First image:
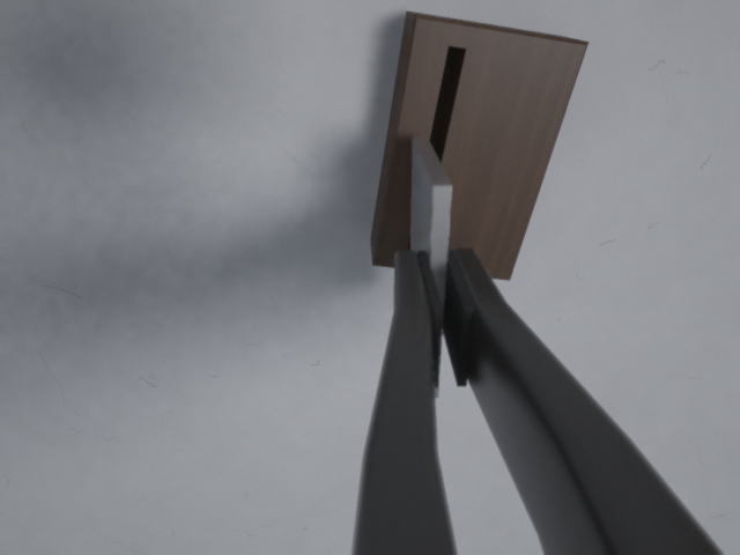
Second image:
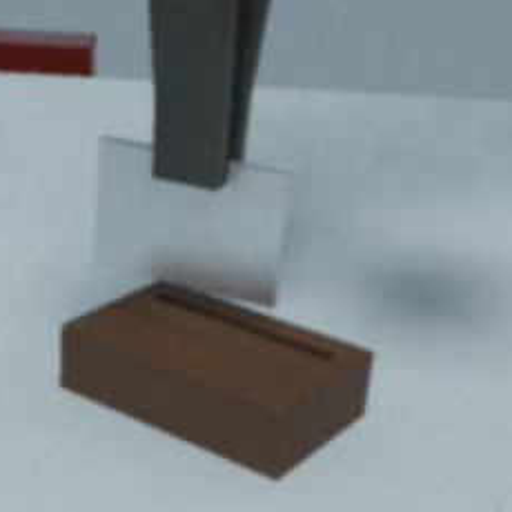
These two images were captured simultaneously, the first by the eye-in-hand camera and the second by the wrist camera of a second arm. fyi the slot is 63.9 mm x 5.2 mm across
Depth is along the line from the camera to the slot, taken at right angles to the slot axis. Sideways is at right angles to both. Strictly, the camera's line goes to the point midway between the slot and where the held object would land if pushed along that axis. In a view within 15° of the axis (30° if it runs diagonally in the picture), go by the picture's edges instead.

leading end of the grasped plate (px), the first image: (417, 234)
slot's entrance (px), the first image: (434, 159)
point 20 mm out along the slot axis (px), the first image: (444, 180)
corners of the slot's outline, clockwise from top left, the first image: (448, 45), (466, 48), (422, 250), (407, 249)
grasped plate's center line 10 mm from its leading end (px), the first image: (420, 248)
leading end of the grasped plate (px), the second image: (183, 283)
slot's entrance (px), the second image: (240, 325)
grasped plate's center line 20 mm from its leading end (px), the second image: (187, 223)
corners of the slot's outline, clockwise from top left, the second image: (152, 297), (162, 293), (337, 355), (328, 360)
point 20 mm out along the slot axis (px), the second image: (247, 263)
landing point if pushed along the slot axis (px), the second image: (181, 301)
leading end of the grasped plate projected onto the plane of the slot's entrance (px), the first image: (414, 226)

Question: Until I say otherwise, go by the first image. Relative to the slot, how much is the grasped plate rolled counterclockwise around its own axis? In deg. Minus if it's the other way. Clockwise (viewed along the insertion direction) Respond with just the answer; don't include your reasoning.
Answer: +9.5

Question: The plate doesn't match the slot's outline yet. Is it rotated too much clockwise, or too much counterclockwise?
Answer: It's rotated too much counterclockwise.

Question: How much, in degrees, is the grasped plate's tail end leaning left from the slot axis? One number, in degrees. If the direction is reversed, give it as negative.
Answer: 0.0

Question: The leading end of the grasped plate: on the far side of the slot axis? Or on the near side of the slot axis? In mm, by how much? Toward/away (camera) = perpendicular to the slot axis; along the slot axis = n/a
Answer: 19.5 mm to the far side

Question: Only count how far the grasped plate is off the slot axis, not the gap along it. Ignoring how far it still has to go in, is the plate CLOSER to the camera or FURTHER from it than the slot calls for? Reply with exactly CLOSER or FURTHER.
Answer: FURTHER

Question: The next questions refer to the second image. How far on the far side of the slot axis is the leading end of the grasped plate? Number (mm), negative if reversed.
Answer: +14.0

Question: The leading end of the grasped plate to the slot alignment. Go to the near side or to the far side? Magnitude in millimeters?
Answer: 14.0 mm to the near side

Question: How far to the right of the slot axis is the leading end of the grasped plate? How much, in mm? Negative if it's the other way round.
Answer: -18.8
